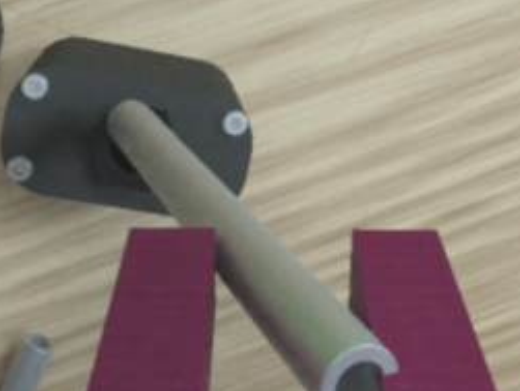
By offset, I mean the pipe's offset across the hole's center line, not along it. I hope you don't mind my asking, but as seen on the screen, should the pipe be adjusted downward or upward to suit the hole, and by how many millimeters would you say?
Downward, 9 mm
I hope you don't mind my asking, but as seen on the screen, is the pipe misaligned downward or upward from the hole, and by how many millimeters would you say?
Upward, 9 mm
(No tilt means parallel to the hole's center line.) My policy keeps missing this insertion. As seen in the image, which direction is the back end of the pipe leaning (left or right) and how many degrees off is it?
Right, 15.0 degrees
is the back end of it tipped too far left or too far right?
right
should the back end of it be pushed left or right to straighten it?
left
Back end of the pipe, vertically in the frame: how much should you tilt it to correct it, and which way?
2.9°, up
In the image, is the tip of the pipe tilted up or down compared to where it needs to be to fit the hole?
up
